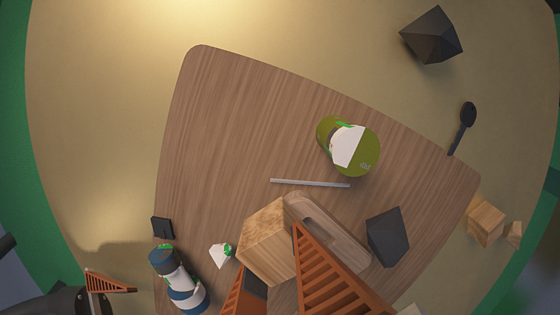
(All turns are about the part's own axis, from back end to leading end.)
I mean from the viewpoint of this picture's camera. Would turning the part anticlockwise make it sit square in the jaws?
yes
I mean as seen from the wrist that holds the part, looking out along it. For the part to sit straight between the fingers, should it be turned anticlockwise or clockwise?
anticlockwise
